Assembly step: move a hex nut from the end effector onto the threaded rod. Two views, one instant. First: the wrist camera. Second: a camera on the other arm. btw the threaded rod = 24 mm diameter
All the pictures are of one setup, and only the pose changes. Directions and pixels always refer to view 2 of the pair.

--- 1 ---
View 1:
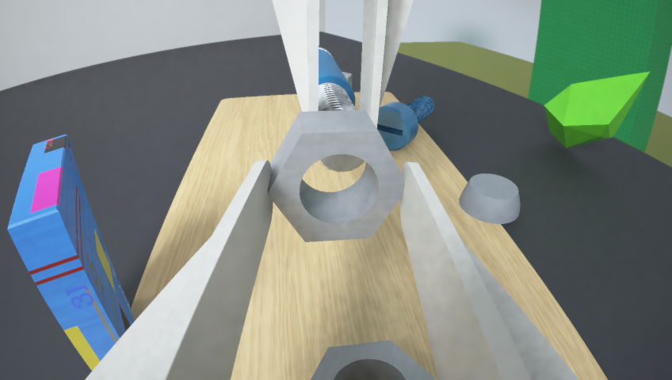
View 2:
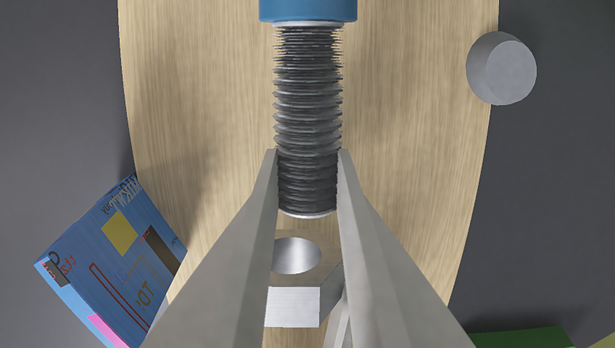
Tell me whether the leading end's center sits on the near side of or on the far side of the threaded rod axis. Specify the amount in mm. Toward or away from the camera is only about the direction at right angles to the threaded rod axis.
Near side, 3.2 mm

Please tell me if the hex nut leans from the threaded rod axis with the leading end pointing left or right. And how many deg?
0 degrees

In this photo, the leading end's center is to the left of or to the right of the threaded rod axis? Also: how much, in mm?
Left, 7.2 mm
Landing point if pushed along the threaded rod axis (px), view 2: (288, 208)
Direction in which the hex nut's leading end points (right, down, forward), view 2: [0.00, -0.93, -0.37]
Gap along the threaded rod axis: 19.9 mm

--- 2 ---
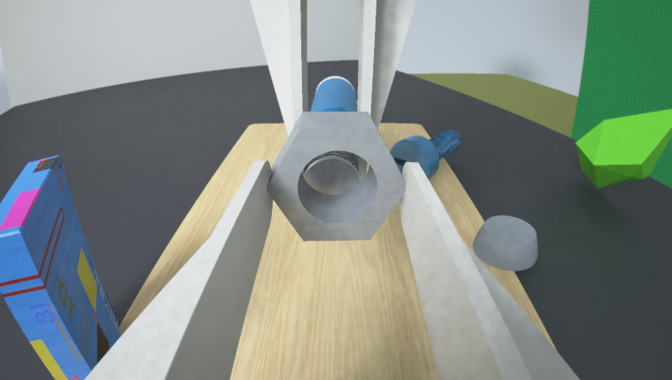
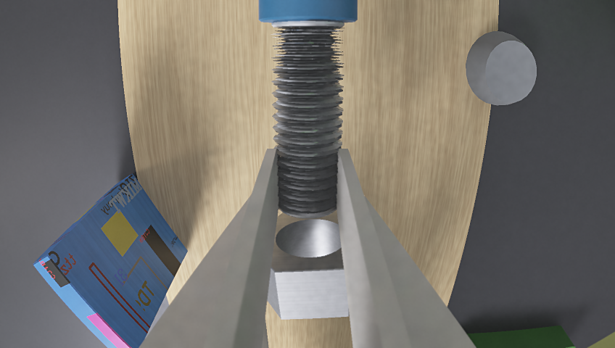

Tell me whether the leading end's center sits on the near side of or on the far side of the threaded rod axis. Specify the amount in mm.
Near side, 11.6 mm

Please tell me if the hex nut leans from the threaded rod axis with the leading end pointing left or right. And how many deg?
Left, 3 degrees

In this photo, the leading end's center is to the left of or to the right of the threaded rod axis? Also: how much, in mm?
Right, 1.2 mm
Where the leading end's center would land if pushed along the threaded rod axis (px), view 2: (311, 219)
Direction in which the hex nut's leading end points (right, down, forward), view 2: [-0.05, -0.93, -0.37]
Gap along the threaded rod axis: 6.7 mm
